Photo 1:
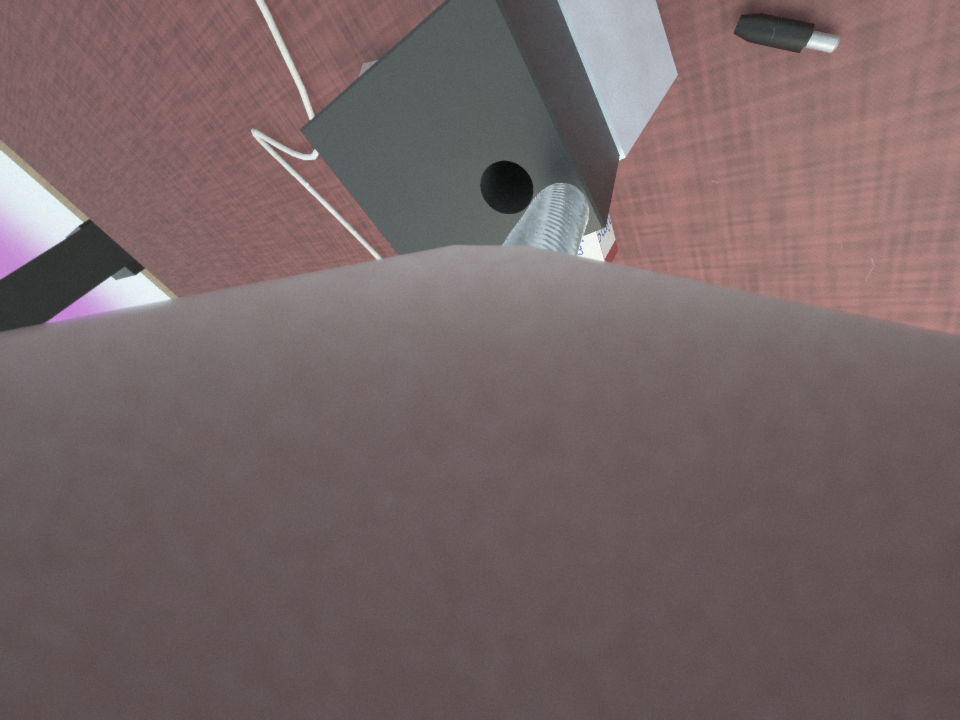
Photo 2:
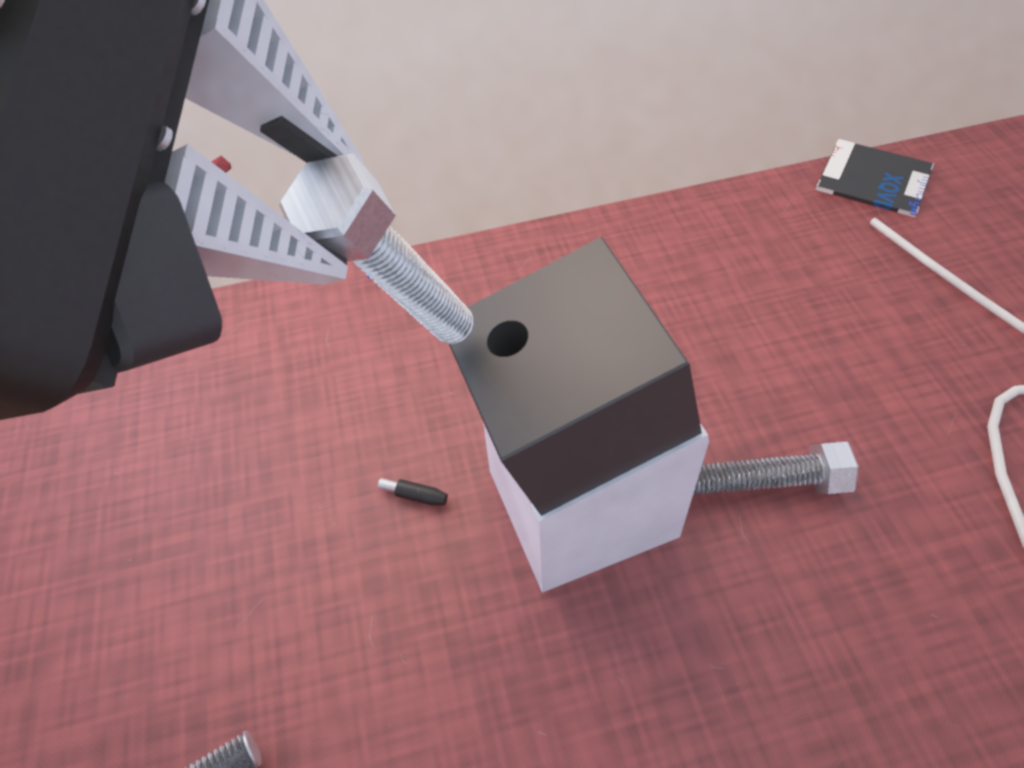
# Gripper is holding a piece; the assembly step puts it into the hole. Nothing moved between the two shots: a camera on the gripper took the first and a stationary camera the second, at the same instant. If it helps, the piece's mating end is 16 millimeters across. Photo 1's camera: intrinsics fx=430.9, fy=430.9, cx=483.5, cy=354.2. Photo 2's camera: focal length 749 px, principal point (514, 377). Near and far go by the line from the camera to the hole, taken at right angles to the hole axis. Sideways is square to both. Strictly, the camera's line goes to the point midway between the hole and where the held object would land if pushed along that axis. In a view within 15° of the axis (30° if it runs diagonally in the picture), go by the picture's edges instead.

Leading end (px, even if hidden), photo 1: (560, 211)
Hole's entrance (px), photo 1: (506, 188)
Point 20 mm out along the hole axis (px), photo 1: (488, 221)
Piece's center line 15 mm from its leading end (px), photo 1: (552, 228)
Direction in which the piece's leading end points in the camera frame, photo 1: [0.28, -0.55, 0.79]
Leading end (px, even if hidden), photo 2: (454, 325)
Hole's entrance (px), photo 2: (507, 338)
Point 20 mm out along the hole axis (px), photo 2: (491, 308)
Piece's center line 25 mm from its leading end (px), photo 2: (426, 298)
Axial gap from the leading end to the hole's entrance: 9.7 mm
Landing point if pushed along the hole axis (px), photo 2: (463, 339)
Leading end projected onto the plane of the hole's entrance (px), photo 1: (566, 195)
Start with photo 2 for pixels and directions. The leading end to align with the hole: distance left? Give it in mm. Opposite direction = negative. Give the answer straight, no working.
-14.6
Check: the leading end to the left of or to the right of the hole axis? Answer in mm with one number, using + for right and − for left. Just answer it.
-14.6
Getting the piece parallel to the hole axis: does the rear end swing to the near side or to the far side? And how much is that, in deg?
9.2° to the far side
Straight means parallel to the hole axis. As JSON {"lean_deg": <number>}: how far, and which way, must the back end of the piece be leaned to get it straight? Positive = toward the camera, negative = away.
{"lean_deg": -9.2}
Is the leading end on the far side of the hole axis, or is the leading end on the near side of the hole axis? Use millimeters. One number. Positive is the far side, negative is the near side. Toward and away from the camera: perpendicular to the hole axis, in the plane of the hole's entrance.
10.4
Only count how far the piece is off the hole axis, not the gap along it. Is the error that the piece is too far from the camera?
Yes
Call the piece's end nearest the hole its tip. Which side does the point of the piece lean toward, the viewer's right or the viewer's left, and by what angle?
The viewer's right, 6.8°
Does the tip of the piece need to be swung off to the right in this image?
No.
